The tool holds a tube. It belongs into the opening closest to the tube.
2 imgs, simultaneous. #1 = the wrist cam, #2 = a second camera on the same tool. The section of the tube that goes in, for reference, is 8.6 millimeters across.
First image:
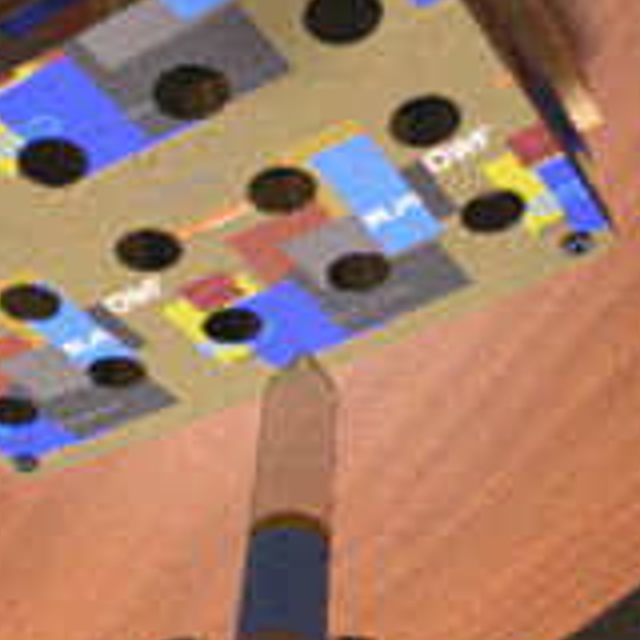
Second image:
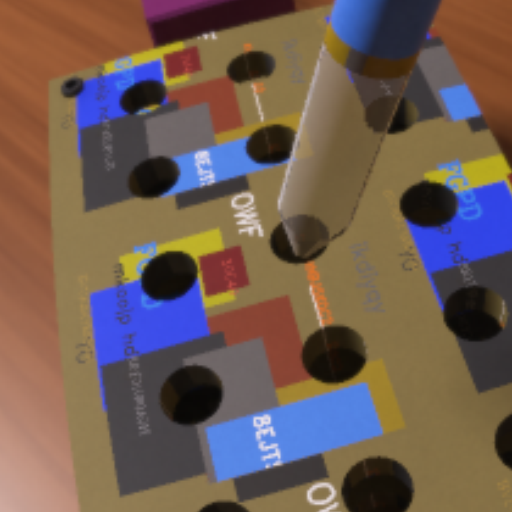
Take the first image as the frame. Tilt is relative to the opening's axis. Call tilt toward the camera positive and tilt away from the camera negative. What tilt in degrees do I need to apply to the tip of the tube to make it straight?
+18°

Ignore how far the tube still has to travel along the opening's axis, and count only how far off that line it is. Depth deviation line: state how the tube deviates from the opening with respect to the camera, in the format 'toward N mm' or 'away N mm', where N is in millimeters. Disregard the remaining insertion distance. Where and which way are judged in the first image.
away 1 mm

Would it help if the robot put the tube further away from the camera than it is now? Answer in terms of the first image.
No

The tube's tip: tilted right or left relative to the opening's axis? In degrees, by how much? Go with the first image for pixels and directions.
right, 6 deg

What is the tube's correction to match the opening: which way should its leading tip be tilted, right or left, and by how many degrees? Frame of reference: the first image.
Left, 6 degrees
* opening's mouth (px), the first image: (281, 190)
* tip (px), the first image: (303, 357)
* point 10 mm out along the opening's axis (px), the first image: (287, 245)
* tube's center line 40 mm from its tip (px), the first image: (284, 600)
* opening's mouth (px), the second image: (334, 353)
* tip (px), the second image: (302, 250)
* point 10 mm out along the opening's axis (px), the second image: (326, 319)
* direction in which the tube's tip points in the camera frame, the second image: [-0.32, 0.55, 0.77]
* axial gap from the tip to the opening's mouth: 28 mm
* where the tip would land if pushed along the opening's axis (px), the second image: (327, 357)
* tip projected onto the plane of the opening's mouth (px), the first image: (288, 194)
